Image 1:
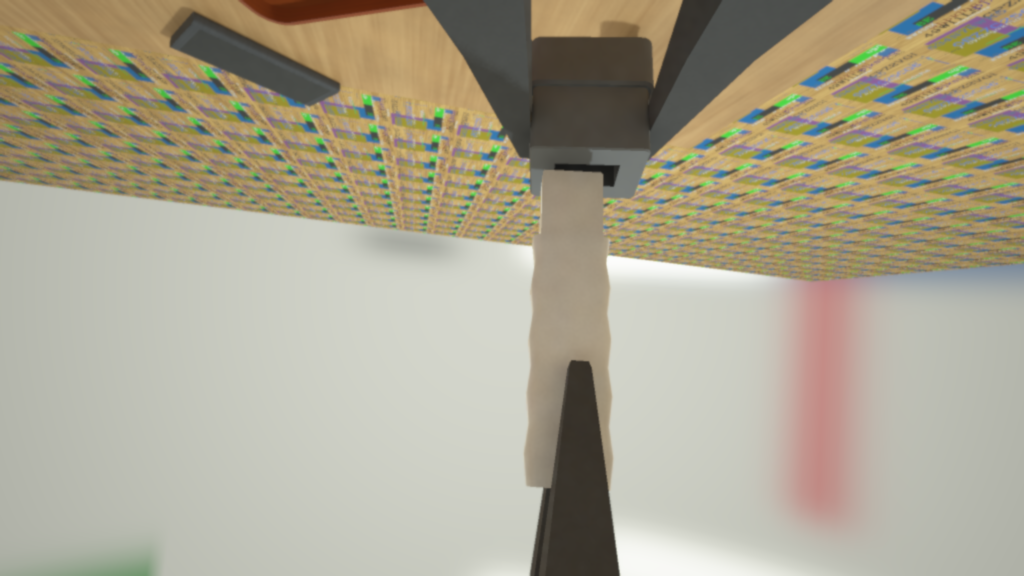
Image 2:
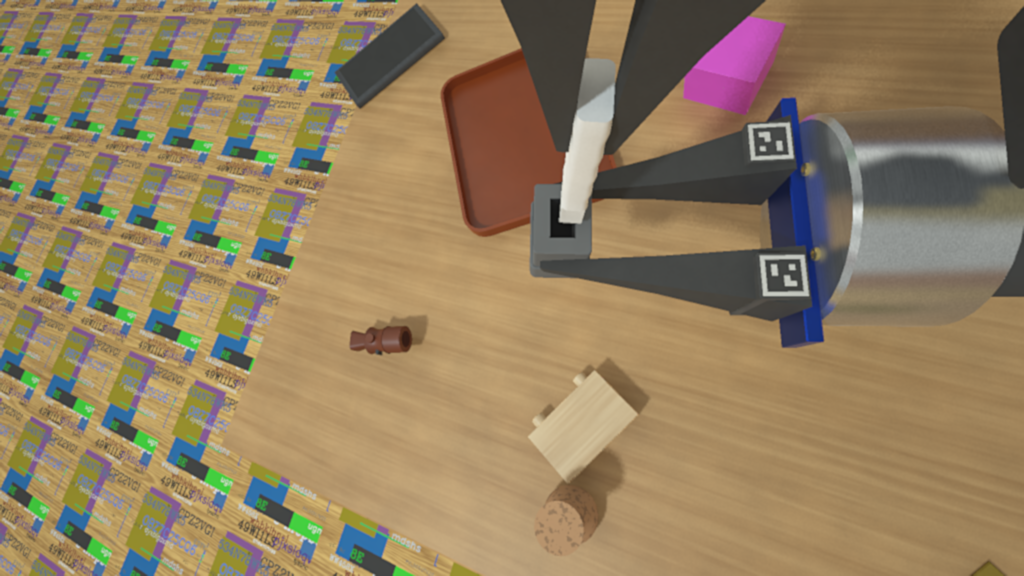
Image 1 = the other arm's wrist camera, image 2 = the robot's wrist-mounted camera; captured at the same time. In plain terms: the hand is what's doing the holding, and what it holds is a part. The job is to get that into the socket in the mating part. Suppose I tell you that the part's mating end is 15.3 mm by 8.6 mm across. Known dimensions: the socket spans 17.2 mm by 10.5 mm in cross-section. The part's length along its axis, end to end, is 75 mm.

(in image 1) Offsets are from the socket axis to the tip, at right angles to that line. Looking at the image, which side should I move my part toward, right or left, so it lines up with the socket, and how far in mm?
Right, 3.8 mm

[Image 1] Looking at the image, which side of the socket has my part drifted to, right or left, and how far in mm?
Left, 3.8 mm

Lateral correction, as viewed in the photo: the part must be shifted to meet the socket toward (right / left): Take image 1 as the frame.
Right

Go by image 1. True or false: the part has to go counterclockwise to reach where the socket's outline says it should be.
True.

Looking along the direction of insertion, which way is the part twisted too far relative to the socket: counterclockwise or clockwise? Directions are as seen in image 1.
clockwise

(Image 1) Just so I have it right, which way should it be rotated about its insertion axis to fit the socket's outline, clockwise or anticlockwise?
Anticlockwise

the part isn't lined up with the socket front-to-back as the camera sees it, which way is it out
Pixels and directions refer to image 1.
forward, toward the camera
